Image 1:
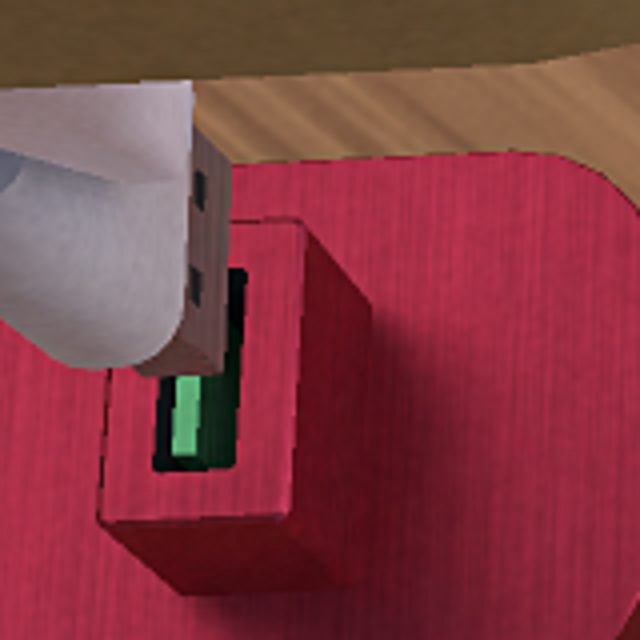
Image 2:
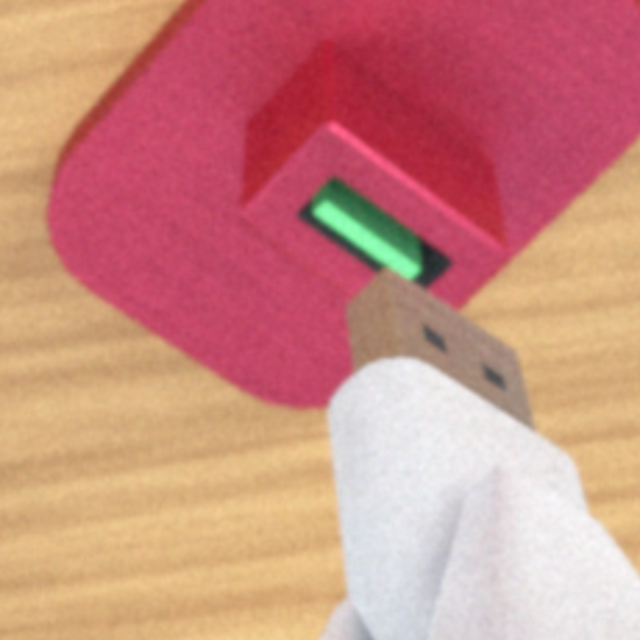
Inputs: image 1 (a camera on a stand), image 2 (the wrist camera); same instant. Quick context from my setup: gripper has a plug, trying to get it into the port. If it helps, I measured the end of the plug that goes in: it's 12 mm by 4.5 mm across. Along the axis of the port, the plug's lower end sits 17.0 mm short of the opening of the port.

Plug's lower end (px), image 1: (188, 269)
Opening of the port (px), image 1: (200, 369)
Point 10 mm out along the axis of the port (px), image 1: (143, 311)
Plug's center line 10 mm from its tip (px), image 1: (128, 216)
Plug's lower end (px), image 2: (431, 328)
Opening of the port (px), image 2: (375, 238)
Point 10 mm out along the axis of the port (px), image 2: (379, 312)
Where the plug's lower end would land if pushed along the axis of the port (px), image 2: (420, 200)
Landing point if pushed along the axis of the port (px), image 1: (282, 371)
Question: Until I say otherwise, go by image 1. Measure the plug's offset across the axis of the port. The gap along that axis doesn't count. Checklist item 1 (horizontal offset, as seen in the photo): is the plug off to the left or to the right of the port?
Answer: Right
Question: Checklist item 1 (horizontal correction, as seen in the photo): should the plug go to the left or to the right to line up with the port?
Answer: Left
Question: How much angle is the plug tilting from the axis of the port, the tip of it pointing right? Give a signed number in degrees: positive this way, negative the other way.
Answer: -0.9
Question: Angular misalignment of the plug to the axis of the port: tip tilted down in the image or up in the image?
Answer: Up
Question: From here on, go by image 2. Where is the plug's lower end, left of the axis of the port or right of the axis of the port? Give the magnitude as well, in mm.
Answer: 3.6 mm right
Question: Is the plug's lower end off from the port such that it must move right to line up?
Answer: No
